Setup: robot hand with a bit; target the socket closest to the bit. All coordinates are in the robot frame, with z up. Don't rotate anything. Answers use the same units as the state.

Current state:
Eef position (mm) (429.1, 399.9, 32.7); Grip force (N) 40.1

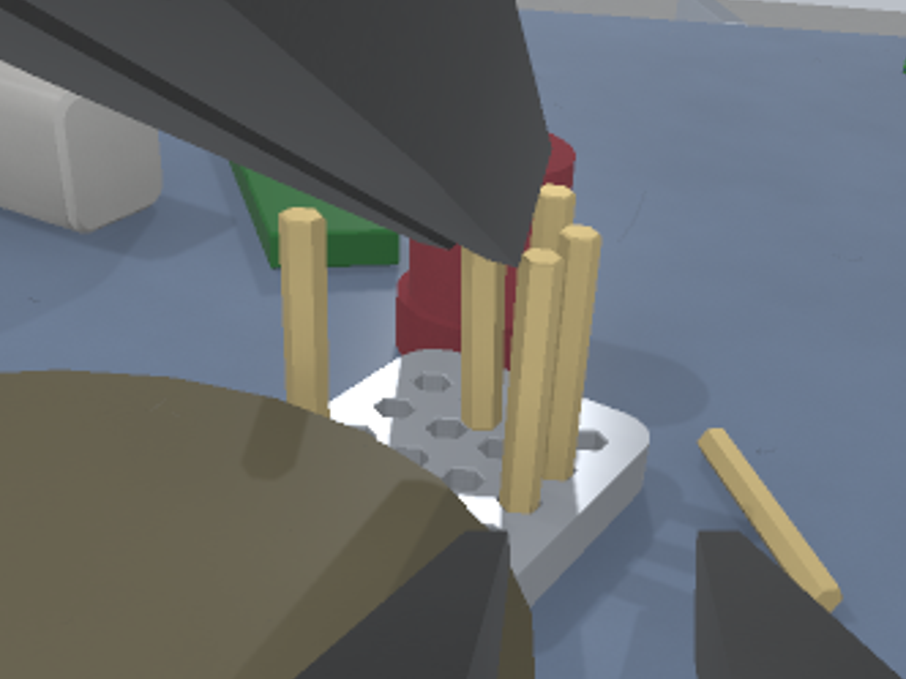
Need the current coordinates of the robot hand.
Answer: (429.1, 399.9, 32.7)
